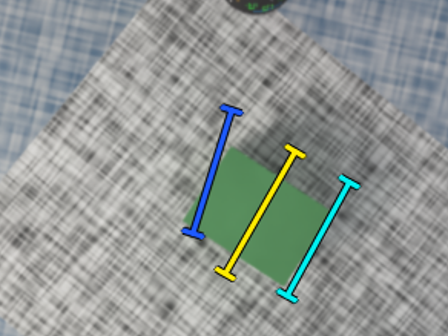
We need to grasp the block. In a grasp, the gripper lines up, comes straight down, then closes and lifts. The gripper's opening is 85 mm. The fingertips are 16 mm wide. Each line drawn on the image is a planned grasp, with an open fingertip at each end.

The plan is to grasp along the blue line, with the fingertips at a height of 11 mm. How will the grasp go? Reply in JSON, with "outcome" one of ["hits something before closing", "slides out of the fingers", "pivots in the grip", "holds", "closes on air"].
{"outcome": "slides out of the fingers"}
